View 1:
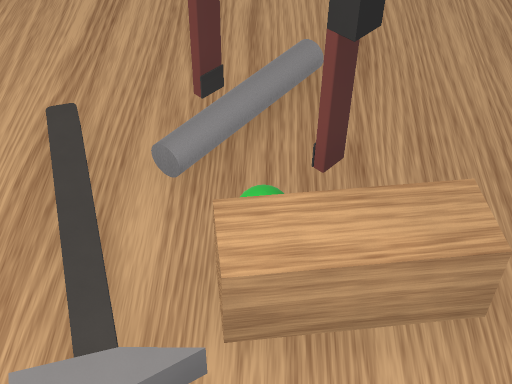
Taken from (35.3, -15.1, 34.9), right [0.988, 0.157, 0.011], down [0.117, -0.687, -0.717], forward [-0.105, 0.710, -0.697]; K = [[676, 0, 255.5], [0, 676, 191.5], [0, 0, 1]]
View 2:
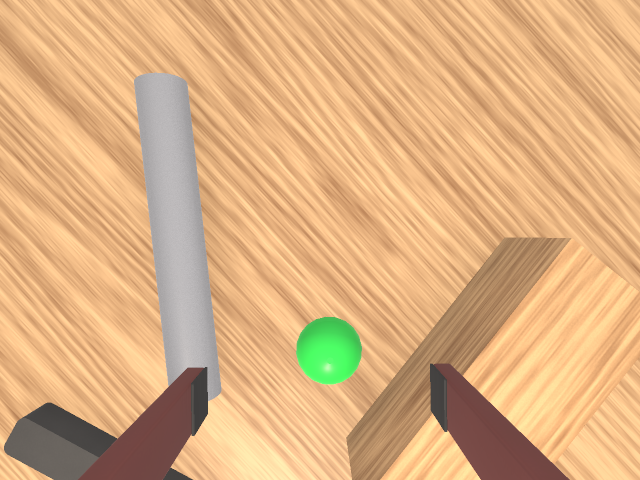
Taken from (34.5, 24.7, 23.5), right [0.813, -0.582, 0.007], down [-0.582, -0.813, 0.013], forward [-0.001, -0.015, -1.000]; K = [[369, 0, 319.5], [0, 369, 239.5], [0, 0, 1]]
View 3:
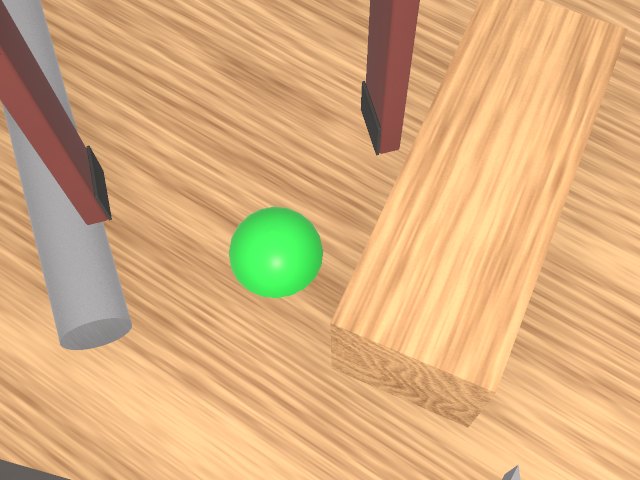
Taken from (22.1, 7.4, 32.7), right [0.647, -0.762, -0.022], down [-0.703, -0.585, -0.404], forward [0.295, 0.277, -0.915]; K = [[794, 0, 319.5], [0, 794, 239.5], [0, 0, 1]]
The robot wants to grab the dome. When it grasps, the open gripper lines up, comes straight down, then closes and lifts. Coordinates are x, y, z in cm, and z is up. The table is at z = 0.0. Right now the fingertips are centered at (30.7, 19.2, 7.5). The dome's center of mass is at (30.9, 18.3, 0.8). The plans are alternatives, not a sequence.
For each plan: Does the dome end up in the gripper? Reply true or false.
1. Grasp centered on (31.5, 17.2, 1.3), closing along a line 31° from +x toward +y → false
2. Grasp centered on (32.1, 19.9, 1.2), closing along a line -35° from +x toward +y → false
